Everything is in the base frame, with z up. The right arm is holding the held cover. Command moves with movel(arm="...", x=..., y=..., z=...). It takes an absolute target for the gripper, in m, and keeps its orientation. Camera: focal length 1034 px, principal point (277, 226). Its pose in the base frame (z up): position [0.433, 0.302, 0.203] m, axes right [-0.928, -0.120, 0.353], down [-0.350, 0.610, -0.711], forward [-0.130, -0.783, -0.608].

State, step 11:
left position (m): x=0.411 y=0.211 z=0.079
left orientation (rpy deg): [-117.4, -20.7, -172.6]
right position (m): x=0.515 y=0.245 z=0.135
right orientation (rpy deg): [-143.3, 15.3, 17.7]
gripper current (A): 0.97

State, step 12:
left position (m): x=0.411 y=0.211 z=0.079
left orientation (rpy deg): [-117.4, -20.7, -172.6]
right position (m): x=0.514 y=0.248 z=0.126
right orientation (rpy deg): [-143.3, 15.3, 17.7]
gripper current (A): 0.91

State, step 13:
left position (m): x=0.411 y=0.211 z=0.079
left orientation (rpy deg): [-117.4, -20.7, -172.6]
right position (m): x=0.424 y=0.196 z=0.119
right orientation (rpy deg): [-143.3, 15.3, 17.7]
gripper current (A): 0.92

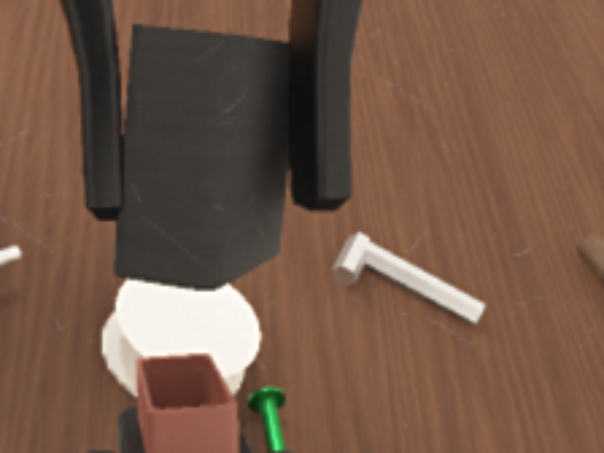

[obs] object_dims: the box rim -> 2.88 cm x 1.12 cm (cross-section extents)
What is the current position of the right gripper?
x=0.424 y=0.196 z=0.119
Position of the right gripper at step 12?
x=0.514 y=0.248 z=0.126
